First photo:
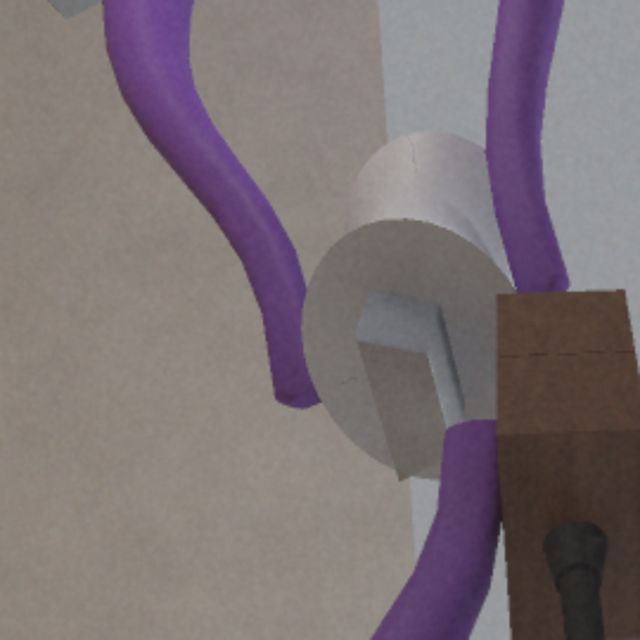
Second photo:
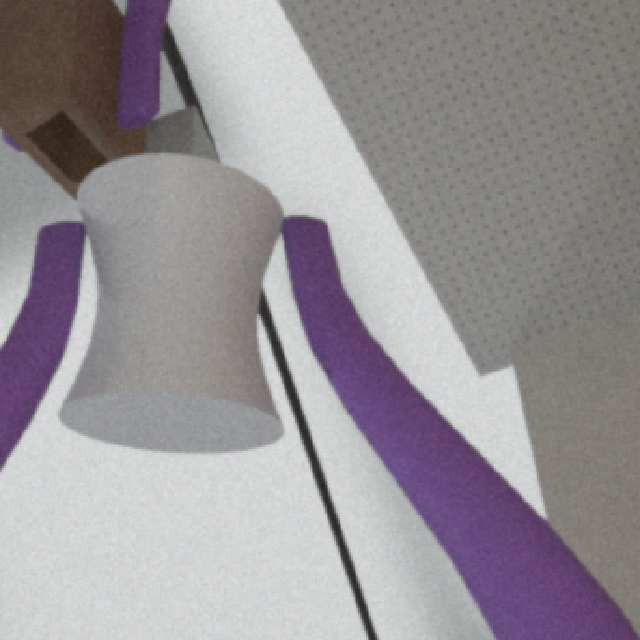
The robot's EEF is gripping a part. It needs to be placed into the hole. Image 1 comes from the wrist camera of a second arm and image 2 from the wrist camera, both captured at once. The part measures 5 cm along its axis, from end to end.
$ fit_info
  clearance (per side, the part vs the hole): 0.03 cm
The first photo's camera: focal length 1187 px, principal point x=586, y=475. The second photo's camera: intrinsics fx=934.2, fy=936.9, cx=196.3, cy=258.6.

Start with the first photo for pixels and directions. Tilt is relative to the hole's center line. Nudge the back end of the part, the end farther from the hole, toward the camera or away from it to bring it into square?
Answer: Toward the camera

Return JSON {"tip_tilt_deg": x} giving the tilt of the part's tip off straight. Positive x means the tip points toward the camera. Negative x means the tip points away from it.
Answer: {"tip_tilt_deg": 2}

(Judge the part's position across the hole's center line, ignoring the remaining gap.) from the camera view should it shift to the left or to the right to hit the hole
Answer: to the right

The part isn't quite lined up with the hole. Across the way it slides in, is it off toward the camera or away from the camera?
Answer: away

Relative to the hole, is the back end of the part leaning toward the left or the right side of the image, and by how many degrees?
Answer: Toward the right side, 4 degrees

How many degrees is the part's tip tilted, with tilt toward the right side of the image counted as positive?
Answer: -4°
